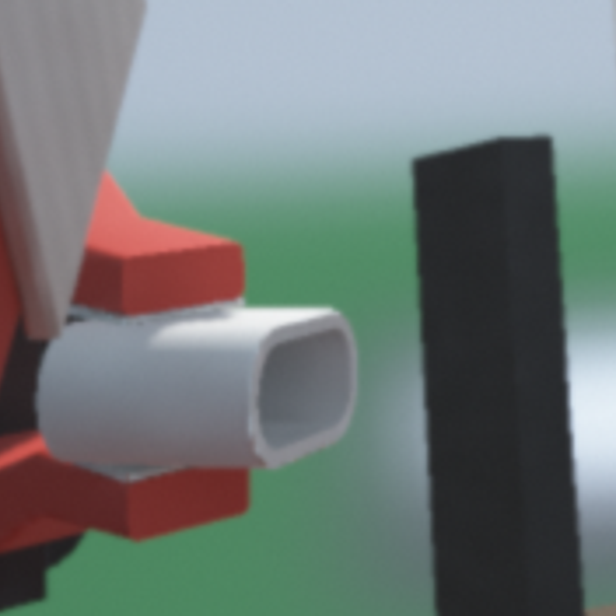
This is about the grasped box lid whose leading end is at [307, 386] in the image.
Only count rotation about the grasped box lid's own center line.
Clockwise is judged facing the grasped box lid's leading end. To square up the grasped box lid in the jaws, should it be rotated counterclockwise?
Yes
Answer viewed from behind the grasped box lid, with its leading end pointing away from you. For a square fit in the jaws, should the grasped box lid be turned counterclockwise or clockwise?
Clockwise
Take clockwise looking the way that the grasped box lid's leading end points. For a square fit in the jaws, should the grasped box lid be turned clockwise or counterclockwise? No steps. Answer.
Clockwise
